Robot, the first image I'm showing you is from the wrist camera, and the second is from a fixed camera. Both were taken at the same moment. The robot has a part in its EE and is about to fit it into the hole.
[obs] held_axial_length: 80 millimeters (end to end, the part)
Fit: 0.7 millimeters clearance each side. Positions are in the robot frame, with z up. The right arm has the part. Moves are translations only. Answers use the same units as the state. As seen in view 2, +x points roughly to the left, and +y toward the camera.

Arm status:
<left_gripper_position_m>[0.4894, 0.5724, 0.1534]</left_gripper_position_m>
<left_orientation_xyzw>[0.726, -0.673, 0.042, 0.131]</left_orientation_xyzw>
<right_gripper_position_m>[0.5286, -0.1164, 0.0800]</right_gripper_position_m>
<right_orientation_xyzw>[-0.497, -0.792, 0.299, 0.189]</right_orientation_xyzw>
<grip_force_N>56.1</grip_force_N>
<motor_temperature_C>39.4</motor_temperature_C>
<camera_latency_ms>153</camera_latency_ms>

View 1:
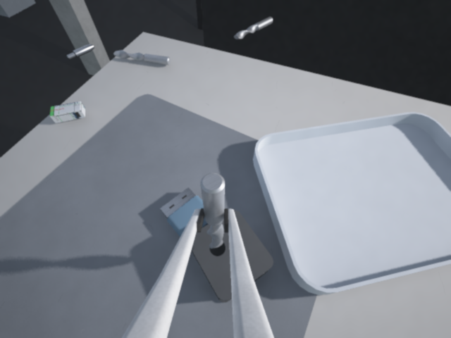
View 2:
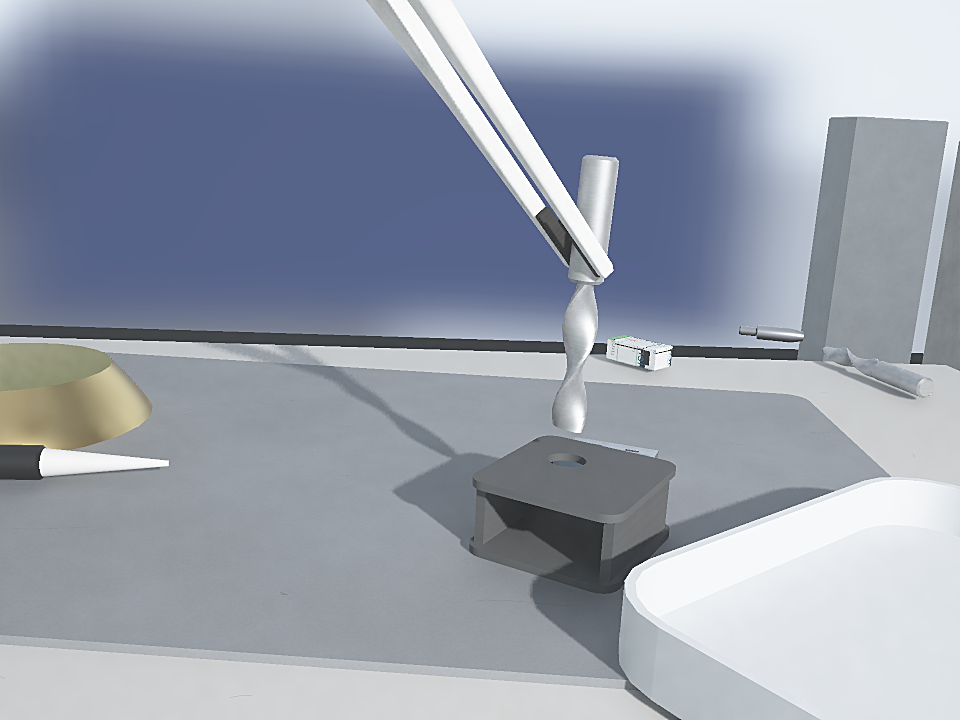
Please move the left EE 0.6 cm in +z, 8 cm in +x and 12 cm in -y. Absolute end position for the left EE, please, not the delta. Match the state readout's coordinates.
[0.5694, 0.4524, 0.1594]
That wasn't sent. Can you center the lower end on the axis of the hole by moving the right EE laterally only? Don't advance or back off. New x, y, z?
[0.5281, -0.1155, 0.0800]
